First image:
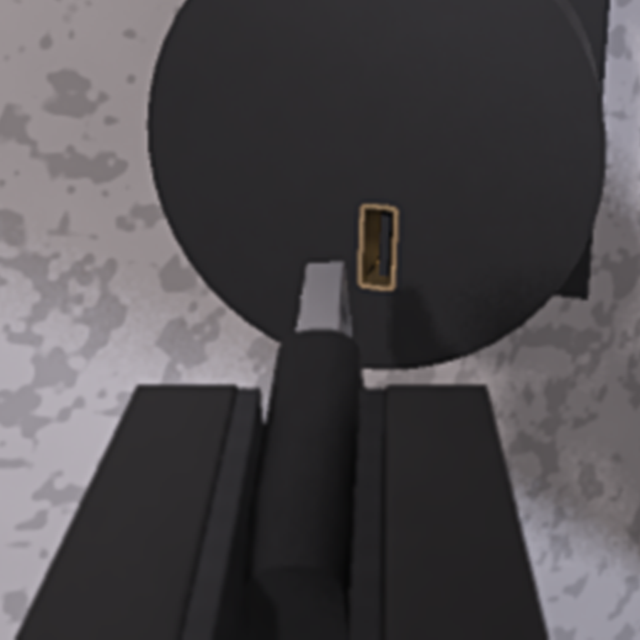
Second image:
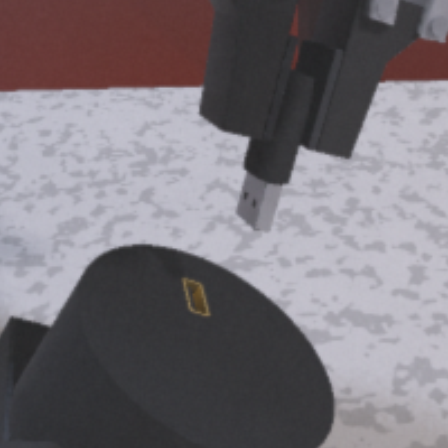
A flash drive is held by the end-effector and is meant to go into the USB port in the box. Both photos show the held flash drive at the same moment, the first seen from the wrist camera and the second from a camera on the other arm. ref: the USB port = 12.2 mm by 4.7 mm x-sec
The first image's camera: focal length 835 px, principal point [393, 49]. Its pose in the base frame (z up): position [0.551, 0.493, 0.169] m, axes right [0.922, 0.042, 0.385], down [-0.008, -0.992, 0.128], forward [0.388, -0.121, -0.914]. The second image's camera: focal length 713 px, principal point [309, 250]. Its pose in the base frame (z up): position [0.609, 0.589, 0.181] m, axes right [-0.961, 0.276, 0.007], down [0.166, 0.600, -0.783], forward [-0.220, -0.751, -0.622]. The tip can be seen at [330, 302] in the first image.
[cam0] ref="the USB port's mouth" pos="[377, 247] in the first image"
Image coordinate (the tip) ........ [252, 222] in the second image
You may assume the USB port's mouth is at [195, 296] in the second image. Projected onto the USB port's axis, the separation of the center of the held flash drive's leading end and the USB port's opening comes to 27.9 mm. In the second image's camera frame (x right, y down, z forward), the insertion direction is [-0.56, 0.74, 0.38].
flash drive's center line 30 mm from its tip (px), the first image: [306, 531]
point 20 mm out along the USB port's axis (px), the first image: [342, 299]
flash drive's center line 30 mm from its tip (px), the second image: [285, 102]
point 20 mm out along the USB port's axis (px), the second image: [235, 240]
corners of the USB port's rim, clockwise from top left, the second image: [184, 279], [199, 284], [207, 314], [191, 309]
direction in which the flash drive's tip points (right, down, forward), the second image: [-0.28, 0.92, 0.27]
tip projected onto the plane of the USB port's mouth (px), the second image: [195, 303]
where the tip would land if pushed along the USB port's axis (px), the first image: [382, 228]
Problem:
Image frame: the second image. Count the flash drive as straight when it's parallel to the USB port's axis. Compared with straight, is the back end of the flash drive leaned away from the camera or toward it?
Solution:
Away from the camera
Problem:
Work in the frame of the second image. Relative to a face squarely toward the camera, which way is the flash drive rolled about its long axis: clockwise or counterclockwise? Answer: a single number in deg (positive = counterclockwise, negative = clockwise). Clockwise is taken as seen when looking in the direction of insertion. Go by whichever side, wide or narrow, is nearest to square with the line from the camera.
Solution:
28
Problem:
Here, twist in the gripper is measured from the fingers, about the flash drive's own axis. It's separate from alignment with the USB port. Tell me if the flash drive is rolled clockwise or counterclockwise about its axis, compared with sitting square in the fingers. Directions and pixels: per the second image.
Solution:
counterclockwise
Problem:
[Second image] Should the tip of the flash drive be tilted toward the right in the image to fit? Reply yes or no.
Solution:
no
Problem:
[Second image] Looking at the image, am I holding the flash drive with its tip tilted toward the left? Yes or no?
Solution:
No
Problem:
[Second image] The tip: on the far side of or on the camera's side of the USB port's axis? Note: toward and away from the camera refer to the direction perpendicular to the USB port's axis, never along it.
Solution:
camera's side
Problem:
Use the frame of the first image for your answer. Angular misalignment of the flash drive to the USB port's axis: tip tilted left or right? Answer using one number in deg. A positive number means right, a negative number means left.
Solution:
-12
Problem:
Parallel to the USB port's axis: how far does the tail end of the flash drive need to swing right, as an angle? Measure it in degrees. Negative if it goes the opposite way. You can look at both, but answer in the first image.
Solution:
-12
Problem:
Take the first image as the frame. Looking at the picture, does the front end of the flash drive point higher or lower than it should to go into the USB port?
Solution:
higher
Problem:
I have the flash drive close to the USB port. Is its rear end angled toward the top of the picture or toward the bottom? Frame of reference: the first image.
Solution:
Bottom
